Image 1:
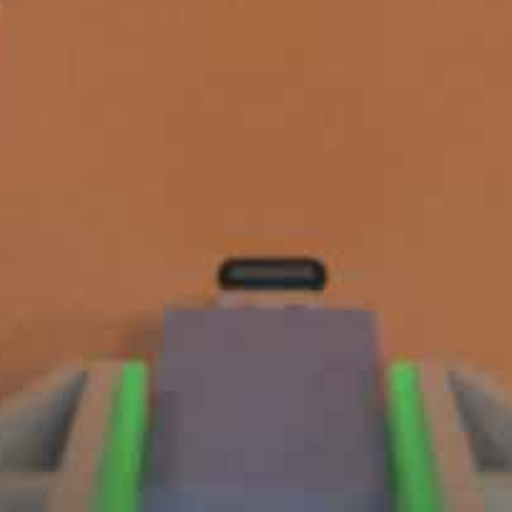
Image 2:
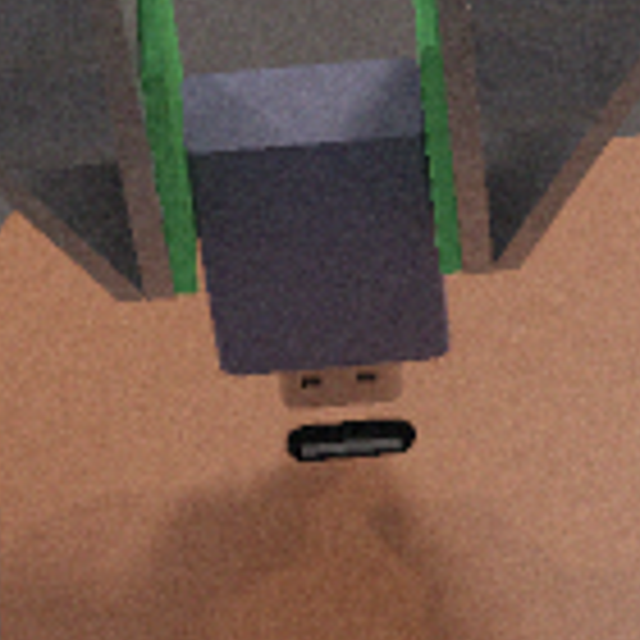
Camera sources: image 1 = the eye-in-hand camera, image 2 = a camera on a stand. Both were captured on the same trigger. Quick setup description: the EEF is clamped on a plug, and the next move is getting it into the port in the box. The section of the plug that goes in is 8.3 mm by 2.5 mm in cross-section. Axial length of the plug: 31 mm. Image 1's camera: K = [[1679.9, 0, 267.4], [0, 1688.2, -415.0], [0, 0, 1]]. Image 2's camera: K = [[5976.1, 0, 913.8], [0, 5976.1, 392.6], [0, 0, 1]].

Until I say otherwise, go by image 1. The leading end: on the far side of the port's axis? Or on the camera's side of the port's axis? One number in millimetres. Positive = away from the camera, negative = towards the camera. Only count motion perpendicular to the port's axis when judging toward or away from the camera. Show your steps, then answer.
Image 1: leading end at (270, 306), port at (272, 277)
Image 2: leading end at (342, 393), port at (350, 439)
Let g be the gap along the axis, d the offset away from image 1's camera, and s the offset to the right in image 1
s ≈ -0.1 mm
In image 1 it looks 2.1 mm out along the axis: 0.38 g + 0.93 d = 2.1
In image 2 it looks 3.2 mm out along the axis: 0.57 g - 0.82 d - 0.05 s = 3.2
Solving: g = 5.6 mm, d = 0.0 mm
So: 0.0
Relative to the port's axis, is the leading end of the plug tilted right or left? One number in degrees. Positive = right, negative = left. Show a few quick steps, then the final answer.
Leading end at (270, 306)
20 mm back along its center line: (268, 439)
If it were straight, that would be at (270, 440)
The difference has a component of 2.0 px left
At about 15.61 px/mm, that's 2.0 / 15.61 = 0.1 mm
Its back end leans asin(0.1 / 20) = 0° that way
So: 0
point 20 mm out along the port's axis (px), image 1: (272, 399)
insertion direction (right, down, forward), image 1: [0.00, 0.00, 1.00]
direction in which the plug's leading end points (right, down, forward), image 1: [0.01, 0.00, 1.00]
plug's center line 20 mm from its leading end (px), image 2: (317, 214)
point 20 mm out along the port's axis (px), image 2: (327, 265)
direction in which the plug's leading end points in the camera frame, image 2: [0.00, 0.57, 0.82]
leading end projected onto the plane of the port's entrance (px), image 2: (348, 439)
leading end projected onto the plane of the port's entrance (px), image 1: (270, 276)
